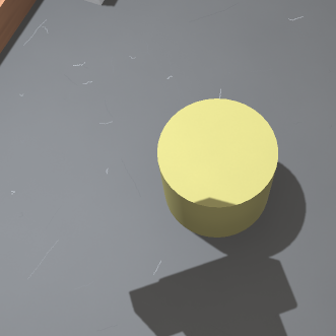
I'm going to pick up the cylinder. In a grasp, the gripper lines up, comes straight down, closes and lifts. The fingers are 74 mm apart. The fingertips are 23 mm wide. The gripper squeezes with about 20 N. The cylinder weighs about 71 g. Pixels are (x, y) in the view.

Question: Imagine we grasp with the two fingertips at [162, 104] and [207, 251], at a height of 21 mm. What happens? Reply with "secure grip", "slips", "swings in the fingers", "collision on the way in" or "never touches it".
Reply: secure grip
